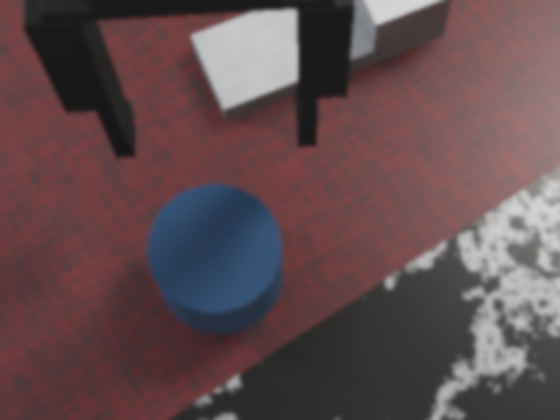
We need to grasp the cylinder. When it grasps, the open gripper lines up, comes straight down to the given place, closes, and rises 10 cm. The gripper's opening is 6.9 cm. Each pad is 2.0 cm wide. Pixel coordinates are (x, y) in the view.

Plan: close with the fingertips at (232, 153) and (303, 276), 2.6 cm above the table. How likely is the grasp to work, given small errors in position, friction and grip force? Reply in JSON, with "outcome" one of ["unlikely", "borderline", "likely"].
{"outcome": "unlikely"}
